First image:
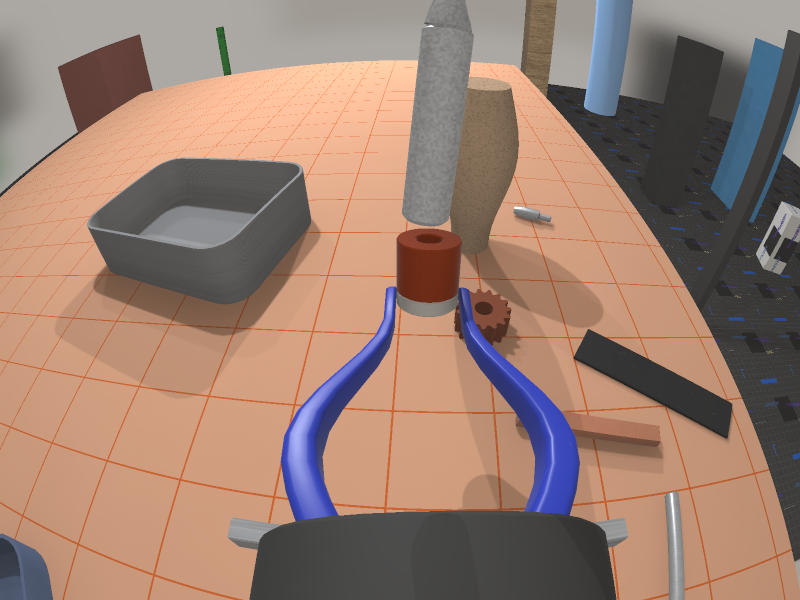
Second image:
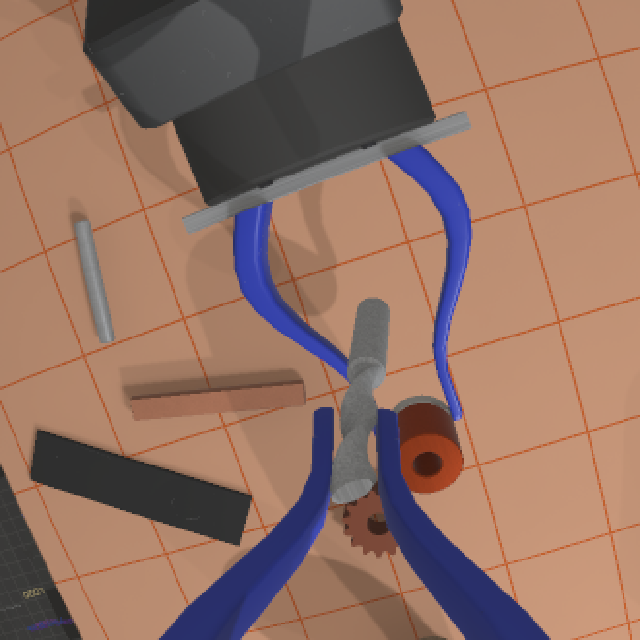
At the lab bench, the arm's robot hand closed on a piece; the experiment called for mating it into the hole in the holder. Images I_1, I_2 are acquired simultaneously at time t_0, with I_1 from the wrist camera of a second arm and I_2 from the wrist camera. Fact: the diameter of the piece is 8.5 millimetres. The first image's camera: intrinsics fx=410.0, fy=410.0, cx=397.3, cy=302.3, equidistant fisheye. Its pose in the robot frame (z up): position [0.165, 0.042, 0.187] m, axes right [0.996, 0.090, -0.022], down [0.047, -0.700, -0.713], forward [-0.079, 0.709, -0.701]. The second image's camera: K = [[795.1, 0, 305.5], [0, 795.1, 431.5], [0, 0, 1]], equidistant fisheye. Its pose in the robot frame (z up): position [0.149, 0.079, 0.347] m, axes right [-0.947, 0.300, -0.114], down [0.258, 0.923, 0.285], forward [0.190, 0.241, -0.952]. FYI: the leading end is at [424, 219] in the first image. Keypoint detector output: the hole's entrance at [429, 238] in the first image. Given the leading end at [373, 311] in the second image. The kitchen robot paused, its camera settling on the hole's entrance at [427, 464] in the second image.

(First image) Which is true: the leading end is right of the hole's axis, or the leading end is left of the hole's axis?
left

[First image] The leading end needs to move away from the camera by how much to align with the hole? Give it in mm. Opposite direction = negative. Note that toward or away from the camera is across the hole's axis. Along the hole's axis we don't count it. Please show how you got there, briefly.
The first image: leading end at [424, 219], hole at [429, 238]
The second image: leading end at [373, 311], hole at [427, 464]
Let g be the gap along the axis, d the offset away from the first image's camera, and s the offset to the right in the first image
s ≈ -1.2 mm
In the first image it looks 3.3 mm out along the axis: 0.94 g + 0.34 d = 3.3
In the second image it looks -40.6 mm out along the axis: 0.57 g + 0.82 d + 0.09 s = -40.6
Solving: g = 28.5 mm, d = -69.2 mm
So: 69.2

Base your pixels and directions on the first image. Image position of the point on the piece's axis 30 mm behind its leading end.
[445, 50]

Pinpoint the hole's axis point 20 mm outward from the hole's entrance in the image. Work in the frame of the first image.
[431, 184]

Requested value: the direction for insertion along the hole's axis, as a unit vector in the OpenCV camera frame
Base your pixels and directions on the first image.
[0.00, 0.88, 0.48]

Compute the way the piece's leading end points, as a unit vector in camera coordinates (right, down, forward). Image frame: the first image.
[-0.10, 0.86, 0.49]

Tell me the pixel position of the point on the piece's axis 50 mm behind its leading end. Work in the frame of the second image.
[361, 413]

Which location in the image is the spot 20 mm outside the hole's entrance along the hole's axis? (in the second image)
[433, 501]

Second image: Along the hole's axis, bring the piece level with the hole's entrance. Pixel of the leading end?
[368, 272]

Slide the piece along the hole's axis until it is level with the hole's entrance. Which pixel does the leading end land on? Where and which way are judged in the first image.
[420, 350]

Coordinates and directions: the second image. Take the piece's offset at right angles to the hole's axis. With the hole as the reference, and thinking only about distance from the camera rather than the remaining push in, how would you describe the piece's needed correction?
Further from the camera

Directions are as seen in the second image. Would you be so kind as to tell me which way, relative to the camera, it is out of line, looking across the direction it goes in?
Toward the camera
